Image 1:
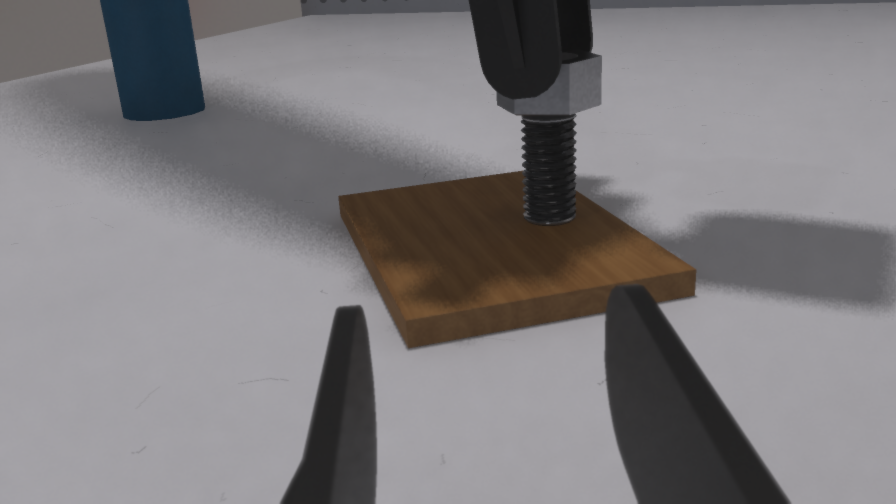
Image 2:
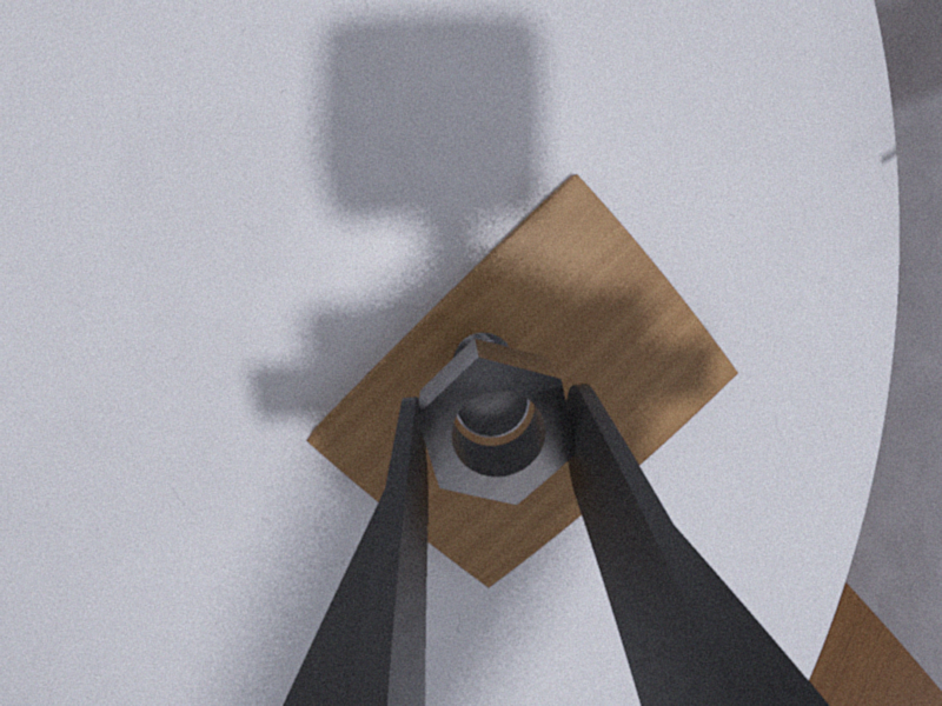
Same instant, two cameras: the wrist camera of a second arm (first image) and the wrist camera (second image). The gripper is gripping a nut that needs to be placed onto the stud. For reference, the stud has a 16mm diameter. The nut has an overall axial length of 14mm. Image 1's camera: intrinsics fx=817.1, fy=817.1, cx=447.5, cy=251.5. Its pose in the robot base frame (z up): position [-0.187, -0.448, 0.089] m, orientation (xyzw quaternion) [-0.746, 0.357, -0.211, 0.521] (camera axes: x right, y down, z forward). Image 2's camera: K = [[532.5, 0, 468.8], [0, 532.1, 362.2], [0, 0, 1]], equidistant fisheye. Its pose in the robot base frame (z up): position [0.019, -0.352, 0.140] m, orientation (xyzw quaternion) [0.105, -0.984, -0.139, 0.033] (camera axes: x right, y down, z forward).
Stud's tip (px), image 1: [548, 113]
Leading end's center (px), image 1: [548, 105]
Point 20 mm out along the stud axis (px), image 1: [547, 41]
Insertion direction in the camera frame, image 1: [0.06, 0.93, 0.37]
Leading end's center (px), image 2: [492, 407]
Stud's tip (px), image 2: [492, 403]
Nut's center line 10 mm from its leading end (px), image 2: [497, 427]
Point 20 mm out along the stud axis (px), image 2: [501, 445]
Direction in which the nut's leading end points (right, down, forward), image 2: [-0.04, -0.28, 0.96]
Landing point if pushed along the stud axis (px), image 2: [492, 403]
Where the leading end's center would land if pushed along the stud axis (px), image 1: [548, 113]
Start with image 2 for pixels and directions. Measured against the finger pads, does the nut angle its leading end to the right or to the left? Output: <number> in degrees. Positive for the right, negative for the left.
0
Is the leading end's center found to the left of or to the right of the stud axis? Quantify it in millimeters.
0 mm
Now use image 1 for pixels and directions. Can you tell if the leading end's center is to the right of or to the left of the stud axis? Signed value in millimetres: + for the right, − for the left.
0
